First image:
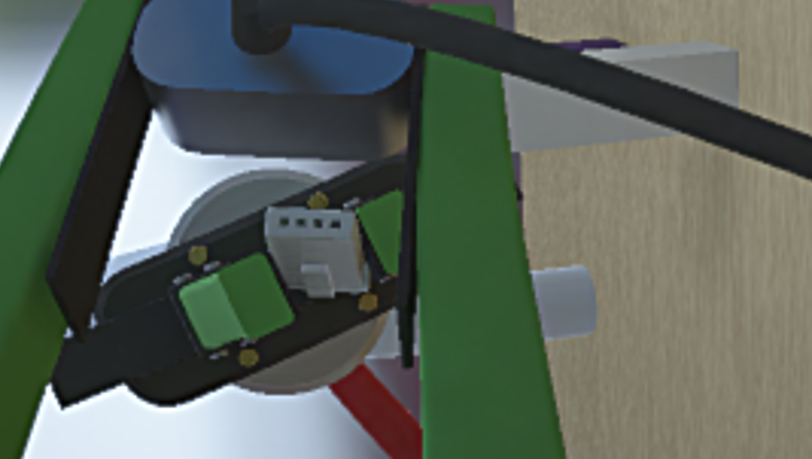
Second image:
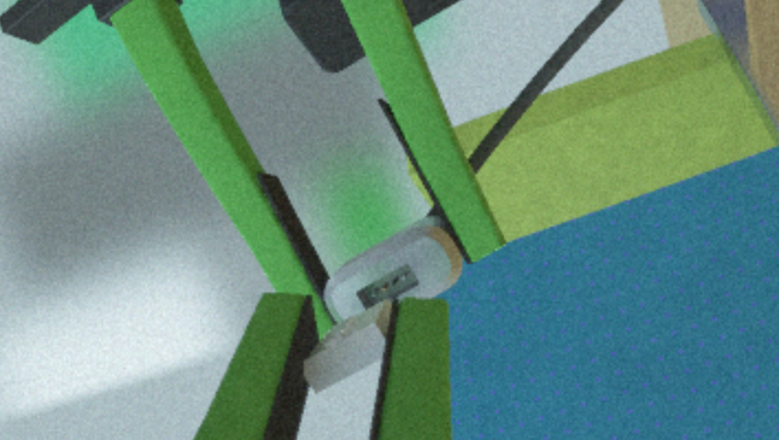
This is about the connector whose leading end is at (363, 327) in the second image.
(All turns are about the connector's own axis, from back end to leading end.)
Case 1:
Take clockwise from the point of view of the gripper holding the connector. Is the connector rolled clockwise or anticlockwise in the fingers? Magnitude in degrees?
30.8° anticlockwise
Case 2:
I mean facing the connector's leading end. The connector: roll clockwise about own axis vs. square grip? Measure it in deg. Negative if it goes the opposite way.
30.8
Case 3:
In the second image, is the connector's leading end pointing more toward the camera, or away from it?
away
